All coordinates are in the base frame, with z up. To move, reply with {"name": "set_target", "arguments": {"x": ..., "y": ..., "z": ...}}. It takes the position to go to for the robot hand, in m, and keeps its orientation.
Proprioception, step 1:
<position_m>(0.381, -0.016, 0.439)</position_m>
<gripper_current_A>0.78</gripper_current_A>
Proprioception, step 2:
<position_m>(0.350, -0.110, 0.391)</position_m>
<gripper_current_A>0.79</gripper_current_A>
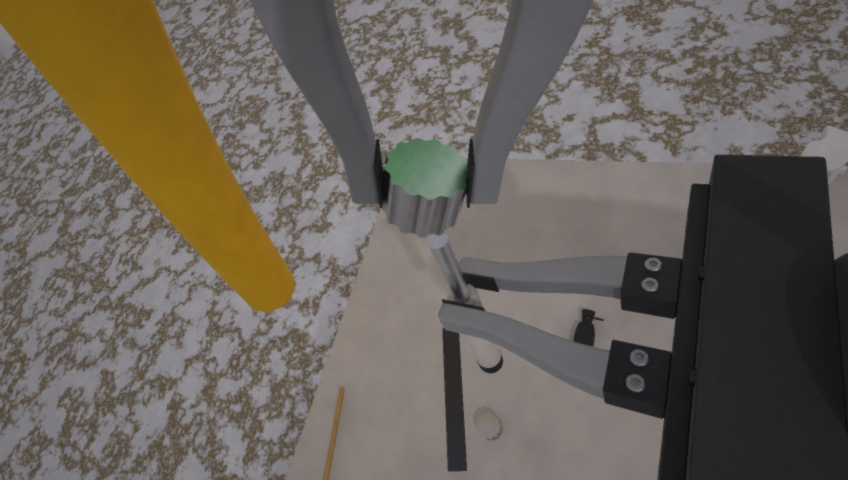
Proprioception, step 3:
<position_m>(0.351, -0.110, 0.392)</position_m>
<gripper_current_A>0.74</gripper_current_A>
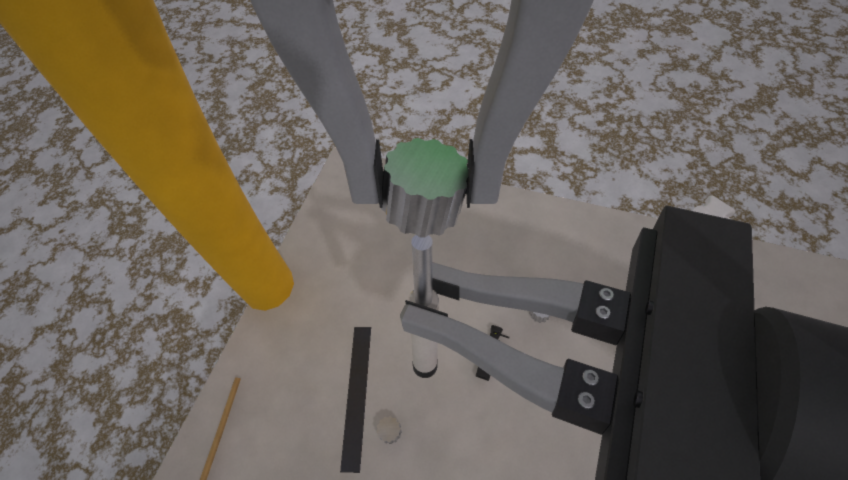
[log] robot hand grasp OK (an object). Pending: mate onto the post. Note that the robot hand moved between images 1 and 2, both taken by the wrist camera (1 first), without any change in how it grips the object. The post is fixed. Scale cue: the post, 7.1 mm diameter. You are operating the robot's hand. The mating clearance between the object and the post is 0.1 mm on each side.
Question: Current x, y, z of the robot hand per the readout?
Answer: (0.351, -0.110, 0.392)
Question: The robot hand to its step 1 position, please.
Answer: {"name": "set_target", "arguments": {"x": 0.381, "y": -0.016, "z": 0.439}}
